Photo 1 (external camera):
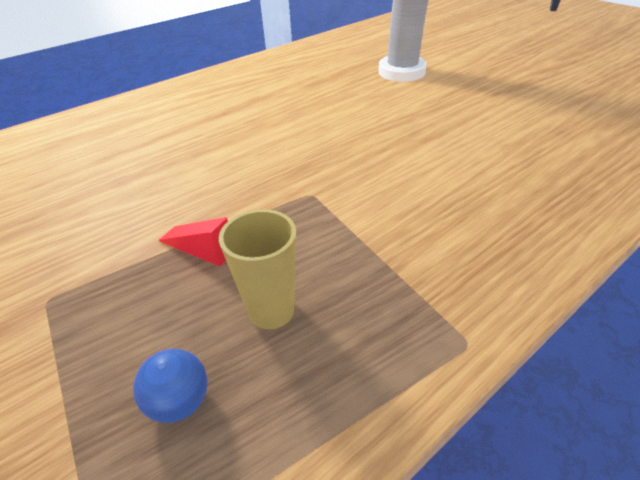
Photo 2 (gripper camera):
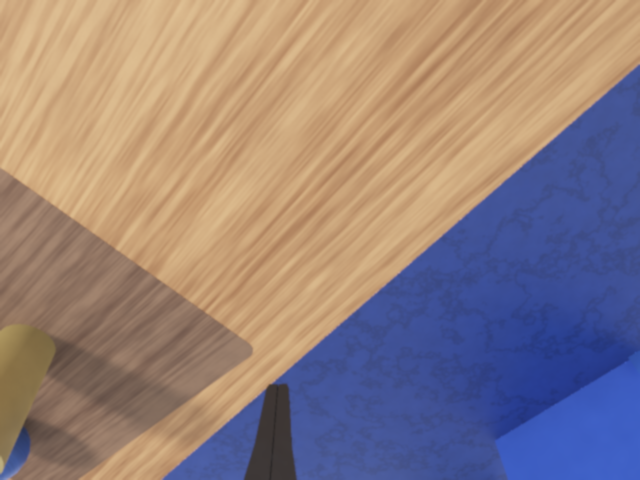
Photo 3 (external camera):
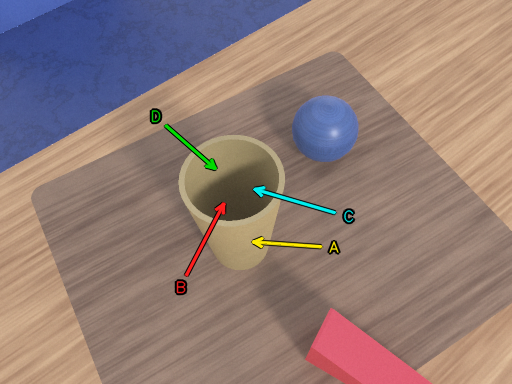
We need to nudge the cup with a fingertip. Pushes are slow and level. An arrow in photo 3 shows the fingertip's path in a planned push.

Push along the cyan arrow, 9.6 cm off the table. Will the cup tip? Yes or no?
Yes
